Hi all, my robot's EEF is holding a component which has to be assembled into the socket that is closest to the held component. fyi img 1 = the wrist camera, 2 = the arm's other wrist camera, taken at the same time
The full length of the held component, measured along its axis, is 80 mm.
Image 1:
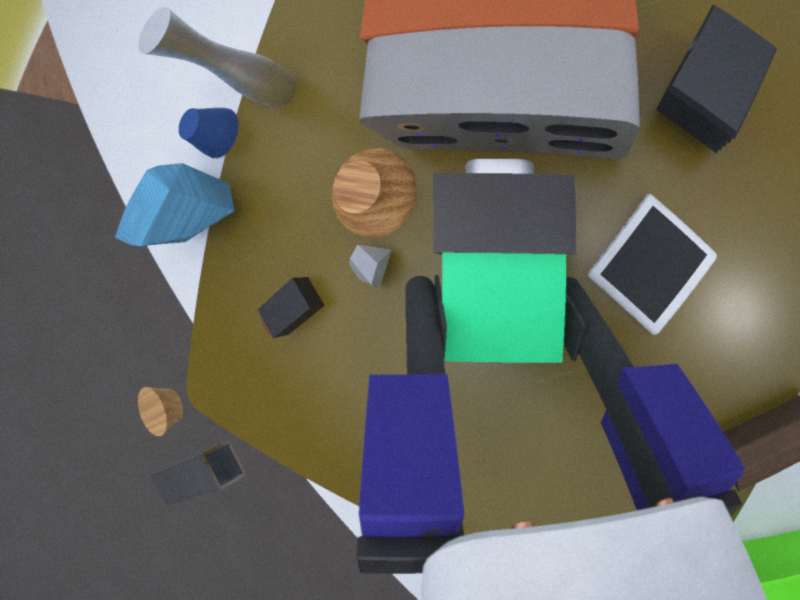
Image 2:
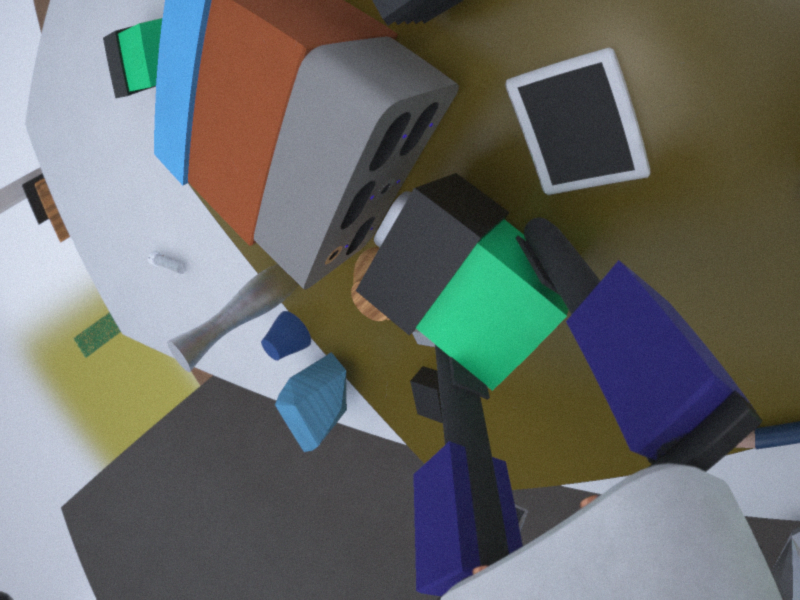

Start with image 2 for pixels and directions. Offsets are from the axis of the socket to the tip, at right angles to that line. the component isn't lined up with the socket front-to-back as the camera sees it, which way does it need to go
forward, toward the camera
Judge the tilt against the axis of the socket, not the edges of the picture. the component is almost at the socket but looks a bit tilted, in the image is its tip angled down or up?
its tip is angled down.
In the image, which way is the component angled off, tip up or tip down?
Tip down
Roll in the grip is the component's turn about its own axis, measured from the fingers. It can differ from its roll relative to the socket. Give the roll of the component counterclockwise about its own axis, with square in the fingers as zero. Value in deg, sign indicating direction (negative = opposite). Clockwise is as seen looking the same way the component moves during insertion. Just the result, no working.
9
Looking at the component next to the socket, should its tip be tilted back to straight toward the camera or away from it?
Its tip should be tilted back toward the camera.
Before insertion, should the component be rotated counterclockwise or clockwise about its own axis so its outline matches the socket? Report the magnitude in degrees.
counterclockwise, 13 deg
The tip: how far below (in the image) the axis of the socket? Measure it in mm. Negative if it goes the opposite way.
-6
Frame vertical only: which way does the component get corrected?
Toward the bottom
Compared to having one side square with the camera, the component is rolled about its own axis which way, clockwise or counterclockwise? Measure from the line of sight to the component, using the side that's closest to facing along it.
counterclockwise
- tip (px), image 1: (499, 162)
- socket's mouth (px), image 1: (493, 127)
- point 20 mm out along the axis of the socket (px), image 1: (490, 173)
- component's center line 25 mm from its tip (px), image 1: (501, 220)
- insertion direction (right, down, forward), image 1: [0.08, -0.99, -0.12]
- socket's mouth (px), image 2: (357, 205)
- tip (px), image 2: (390, 216)
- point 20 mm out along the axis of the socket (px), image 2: (391, 235)
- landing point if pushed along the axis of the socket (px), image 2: (368, 196)
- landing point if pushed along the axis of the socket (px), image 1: (501, 131)
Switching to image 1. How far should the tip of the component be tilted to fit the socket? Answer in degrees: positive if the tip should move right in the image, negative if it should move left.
+5°
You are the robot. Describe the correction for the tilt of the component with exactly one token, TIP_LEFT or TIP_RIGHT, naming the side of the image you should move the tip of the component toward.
TIP_RIGHT
